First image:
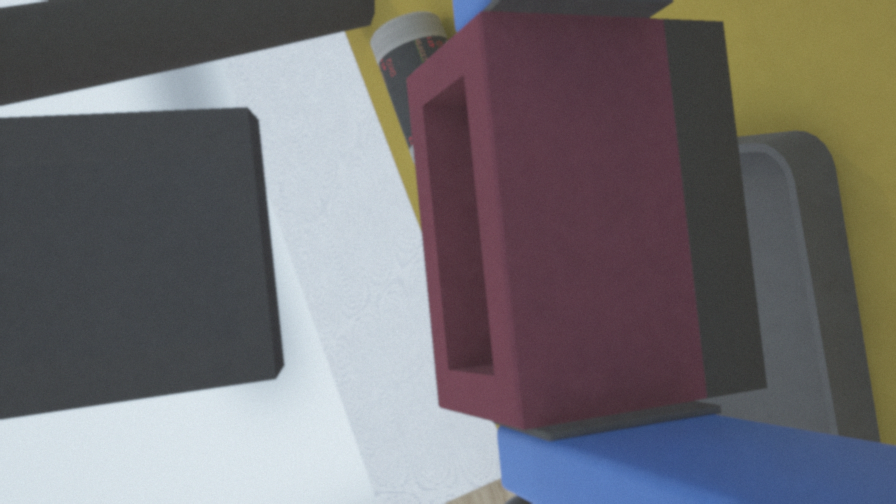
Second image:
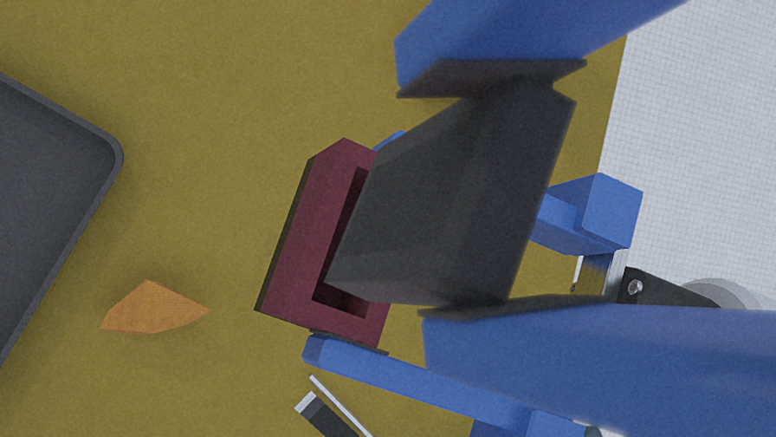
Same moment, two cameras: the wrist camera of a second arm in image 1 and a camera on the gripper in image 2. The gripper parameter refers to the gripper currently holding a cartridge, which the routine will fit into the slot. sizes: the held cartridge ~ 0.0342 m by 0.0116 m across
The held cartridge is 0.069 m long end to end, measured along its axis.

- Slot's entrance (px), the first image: (455, 230)
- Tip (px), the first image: (268, 243)
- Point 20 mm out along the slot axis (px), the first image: (309, 240)
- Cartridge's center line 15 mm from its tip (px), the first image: (148, 255)
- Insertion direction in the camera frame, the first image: [0.93, -0.07, 0.37]
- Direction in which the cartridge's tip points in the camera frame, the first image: [0.94, -0.10, 0.32]
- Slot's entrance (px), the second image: (360, 241)
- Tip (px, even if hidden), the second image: (372, 224)
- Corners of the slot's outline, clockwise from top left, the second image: (357, 165), (407, 187), (364, 319), (310, 300)
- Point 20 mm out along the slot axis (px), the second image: (388, 237)
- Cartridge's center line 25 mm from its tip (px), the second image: (408, 214)
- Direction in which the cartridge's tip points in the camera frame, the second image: [-0.31, 0.09, 0.95]
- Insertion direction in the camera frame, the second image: [-0.37, 0.09, 0.92]
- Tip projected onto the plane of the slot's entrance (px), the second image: (340, 231)
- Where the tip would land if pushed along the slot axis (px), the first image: (438, 232)

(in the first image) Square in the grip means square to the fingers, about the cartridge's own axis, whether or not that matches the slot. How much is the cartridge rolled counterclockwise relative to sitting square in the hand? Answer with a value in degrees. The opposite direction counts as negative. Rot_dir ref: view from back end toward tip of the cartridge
-28

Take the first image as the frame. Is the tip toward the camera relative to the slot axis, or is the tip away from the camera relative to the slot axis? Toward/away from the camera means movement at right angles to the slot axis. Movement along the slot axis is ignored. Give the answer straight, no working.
Away

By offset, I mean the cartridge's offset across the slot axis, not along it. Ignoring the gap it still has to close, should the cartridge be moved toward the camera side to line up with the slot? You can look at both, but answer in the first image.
Yes

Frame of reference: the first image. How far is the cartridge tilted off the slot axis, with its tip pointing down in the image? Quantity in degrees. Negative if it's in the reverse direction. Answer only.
-2

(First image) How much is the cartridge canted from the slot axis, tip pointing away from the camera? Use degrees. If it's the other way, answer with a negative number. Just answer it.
-3

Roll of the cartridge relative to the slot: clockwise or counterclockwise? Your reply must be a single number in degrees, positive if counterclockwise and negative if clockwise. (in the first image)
-3
